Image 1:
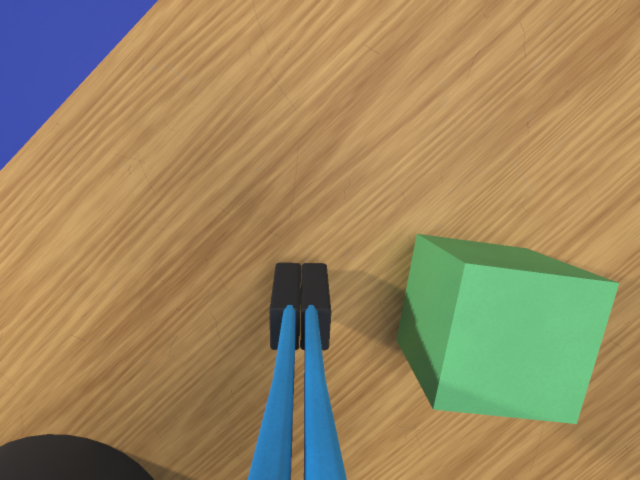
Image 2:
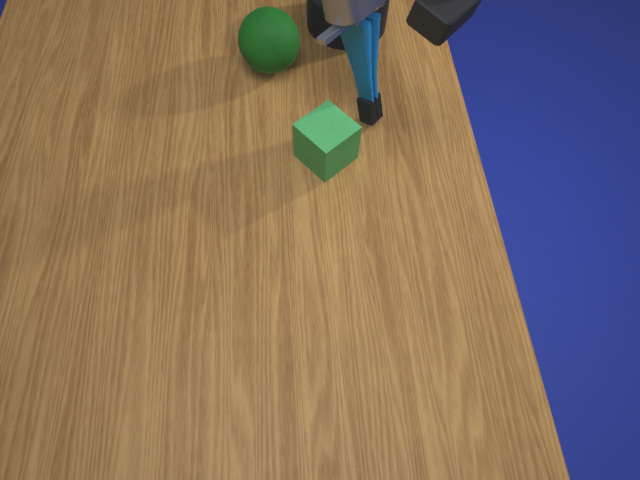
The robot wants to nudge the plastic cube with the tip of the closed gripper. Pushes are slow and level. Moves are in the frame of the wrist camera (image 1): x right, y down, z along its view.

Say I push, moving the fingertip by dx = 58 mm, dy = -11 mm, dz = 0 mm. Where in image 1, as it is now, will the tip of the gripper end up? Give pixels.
[447, 254]

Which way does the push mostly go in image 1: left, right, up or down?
right

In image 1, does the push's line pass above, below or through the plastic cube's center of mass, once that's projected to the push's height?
Above it

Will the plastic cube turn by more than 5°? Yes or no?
Yes

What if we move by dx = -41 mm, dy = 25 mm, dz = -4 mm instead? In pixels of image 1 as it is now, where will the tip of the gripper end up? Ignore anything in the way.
[194, 346]

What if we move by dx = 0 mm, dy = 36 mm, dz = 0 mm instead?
[301, 371]
